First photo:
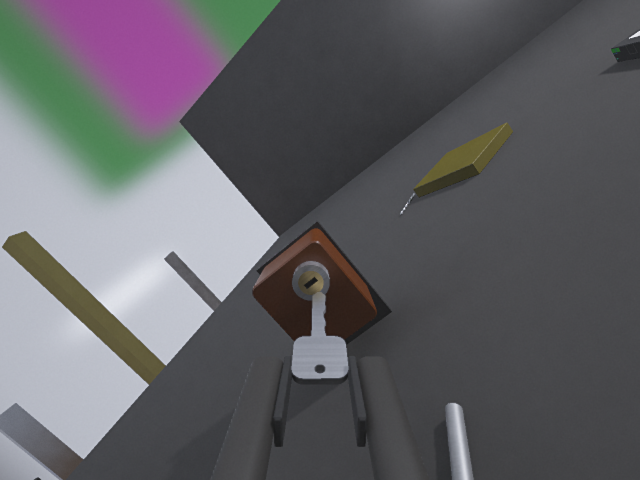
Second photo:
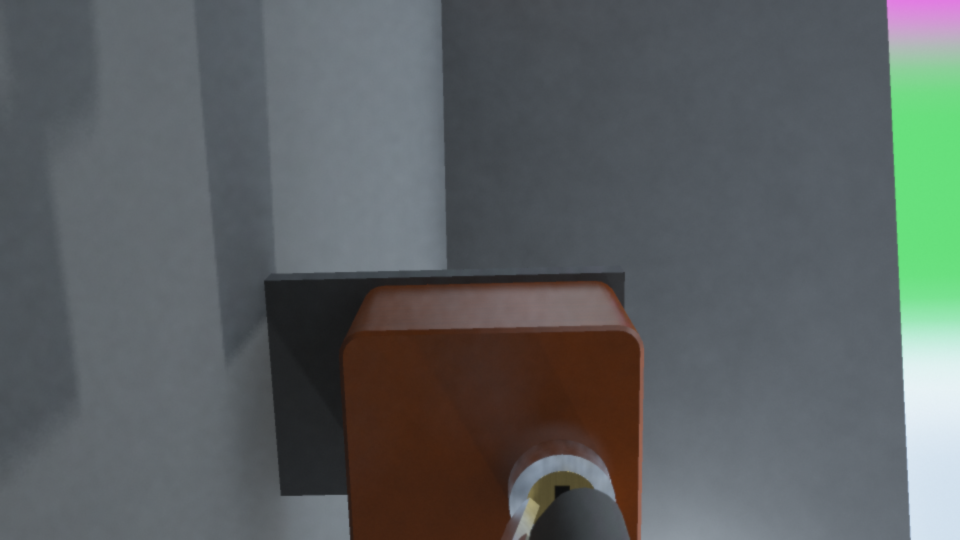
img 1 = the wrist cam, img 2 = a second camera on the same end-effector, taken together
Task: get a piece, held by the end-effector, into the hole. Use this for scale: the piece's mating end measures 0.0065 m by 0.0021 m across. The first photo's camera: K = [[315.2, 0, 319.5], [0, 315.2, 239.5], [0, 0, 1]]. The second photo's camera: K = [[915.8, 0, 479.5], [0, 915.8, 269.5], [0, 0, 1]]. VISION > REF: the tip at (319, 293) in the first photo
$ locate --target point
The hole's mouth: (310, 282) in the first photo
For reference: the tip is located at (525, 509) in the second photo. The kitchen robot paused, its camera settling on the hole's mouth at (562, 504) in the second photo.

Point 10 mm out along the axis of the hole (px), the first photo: (310, 290)
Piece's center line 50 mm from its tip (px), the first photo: (320, 380)
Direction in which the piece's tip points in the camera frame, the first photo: [-0.01, -0.44, 0.90]
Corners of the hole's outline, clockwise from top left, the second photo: (554, 485), (570, 485), (570, 522), (554, 523)
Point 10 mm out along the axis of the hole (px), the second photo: (567, 533)
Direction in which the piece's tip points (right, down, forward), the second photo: [0.19, -0.08, 0.98]
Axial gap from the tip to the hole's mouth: 1.7 mm
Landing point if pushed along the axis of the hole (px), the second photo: (524, 505)
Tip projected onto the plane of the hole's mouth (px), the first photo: (319, 292)
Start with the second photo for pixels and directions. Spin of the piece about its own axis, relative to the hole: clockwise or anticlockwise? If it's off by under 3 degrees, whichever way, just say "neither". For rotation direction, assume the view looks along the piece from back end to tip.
Clockwise
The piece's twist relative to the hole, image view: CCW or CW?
CW
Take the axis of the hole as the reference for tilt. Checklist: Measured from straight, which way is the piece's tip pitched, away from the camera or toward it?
The tip is pitched 9.4° away from the camera.
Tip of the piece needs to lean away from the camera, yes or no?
No
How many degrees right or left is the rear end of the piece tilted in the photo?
9.5° left.
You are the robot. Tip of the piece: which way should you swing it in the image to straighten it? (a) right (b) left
b
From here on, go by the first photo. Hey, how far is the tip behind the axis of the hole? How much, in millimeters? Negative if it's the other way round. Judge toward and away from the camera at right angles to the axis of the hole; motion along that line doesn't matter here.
4.9
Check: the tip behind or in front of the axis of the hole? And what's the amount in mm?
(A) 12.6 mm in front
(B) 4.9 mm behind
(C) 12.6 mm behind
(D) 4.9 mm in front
B
